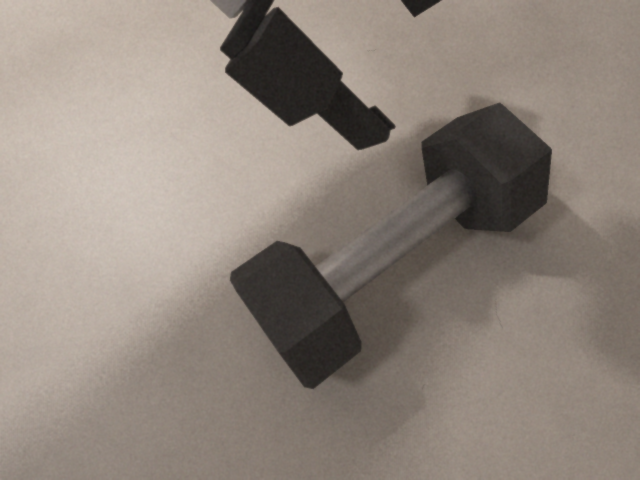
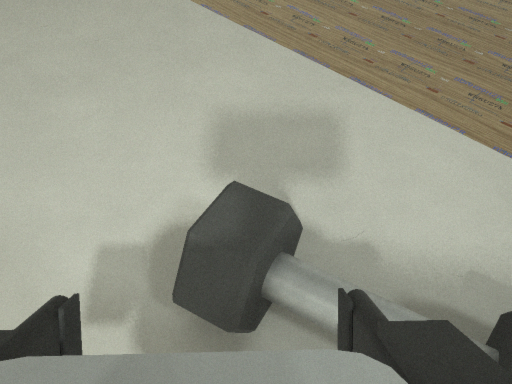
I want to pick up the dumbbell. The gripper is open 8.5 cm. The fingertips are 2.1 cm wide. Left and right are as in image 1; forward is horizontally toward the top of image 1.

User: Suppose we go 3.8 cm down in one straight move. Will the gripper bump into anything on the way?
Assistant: No.
